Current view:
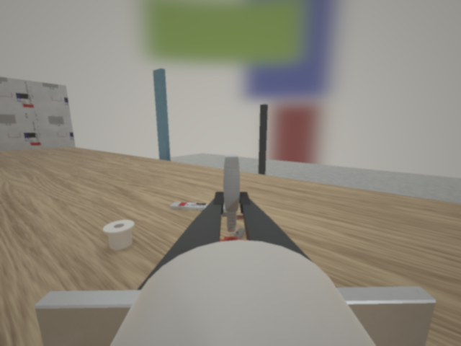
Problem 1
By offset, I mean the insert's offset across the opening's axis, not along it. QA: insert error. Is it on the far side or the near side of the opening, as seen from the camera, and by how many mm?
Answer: Far side, 6.2 mm
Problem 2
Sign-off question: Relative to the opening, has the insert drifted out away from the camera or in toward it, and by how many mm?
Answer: Out away from the camera, 6.2 mm
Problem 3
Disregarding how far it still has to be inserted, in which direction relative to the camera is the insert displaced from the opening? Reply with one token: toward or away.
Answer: away
